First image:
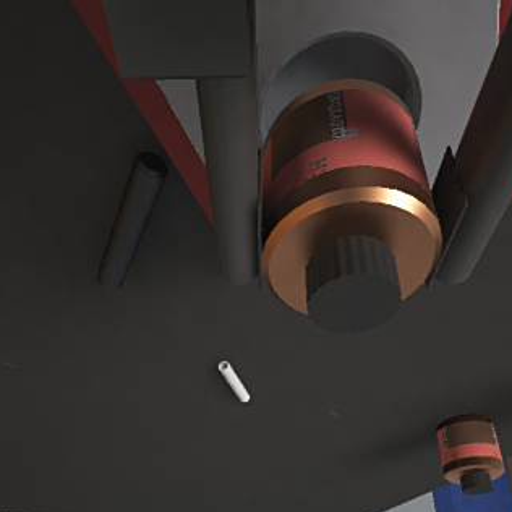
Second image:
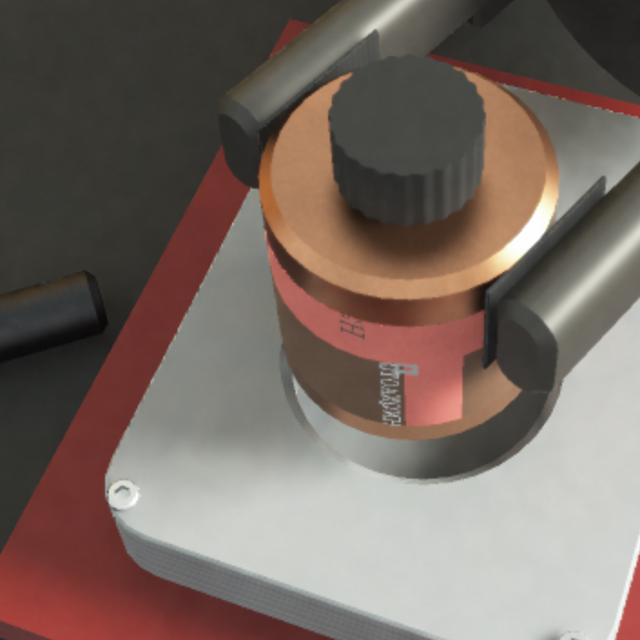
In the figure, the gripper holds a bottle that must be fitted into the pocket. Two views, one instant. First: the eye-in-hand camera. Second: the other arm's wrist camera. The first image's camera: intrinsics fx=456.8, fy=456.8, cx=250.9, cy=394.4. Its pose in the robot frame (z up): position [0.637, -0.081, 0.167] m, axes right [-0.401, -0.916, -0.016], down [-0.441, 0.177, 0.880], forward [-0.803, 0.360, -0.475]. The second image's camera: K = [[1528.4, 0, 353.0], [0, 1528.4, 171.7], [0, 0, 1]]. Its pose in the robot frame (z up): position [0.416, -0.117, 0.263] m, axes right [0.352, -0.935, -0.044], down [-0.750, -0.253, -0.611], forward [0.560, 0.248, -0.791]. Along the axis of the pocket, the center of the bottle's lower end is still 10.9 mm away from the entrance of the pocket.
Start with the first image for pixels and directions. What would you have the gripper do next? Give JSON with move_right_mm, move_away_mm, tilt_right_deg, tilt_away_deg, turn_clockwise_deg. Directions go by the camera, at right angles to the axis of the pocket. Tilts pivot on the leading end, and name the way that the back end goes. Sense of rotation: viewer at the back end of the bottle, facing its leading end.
{"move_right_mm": 0.7, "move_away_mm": -1.9, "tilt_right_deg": 0, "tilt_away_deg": 0, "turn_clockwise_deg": 0}
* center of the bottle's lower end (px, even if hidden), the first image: (336, 155)
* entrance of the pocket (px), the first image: (335, 127)
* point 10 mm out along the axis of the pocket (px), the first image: (337, 147)
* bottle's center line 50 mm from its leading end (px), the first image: (350, 280)
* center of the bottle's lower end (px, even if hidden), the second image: (412, 328)
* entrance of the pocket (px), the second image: (421, 354)
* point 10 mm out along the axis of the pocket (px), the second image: (421, 324)
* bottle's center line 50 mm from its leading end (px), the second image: (407, 148)
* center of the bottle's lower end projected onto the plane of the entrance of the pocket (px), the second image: (413, 360)
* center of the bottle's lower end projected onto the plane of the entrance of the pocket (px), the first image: (333, 133)
